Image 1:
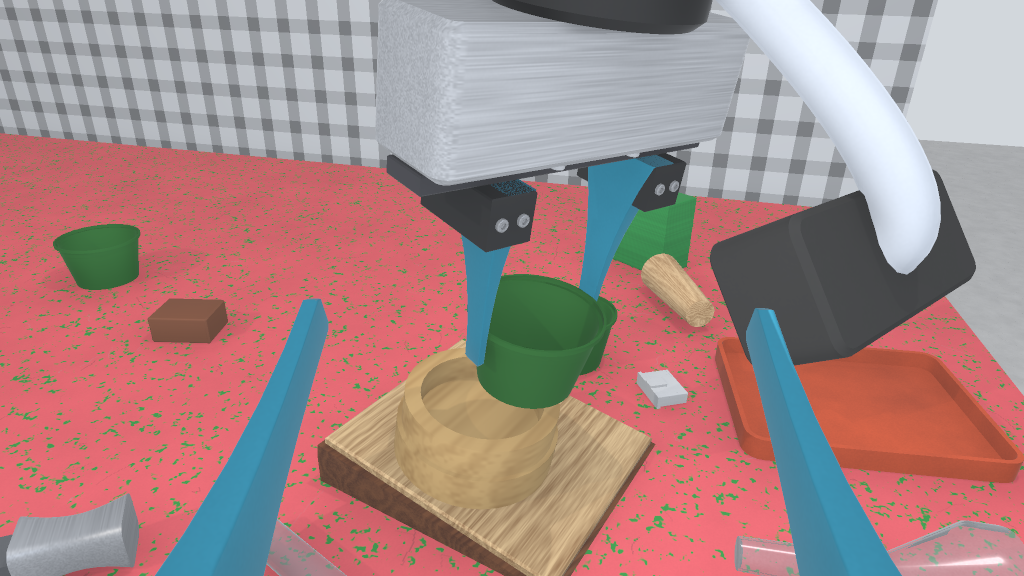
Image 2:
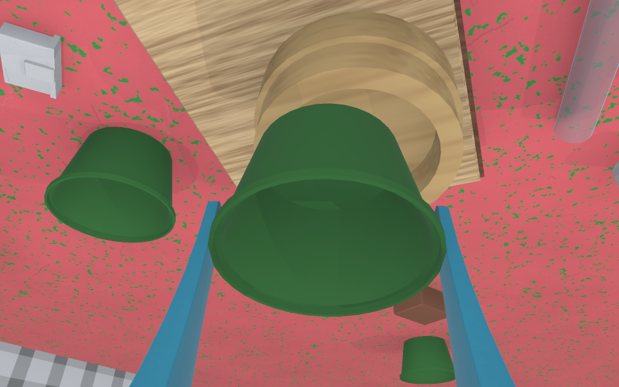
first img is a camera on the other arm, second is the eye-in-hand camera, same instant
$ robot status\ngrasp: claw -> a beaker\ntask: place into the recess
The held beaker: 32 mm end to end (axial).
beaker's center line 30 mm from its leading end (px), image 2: (326, 250)
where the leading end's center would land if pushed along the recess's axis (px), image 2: (330, 125)
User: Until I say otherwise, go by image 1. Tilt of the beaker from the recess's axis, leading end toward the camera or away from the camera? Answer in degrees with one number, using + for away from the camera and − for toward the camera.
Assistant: +1
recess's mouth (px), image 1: (483, 394)
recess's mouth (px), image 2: (356, 159)
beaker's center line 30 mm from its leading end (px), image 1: (536, 315)
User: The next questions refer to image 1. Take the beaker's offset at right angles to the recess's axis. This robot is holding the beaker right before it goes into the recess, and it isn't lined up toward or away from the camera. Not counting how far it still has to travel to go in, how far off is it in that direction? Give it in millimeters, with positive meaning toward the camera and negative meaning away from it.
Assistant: +3.3 mm
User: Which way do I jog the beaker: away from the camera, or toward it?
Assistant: away
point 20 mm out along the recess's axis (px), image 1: (490, 357)
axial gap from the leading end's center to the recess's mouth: 16.8 mm
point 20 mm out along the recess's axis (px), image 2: (355, 204)
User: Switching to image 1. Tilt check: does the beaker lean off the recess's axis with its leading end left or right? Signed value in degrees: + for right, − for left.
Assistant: +2
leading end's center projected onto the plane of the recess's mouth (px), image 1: (518, 407)
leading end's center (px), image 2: (327, 162)
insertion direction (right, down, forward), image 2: [0.07, -0.71, 0.70]
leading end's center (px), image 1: (525, 375)
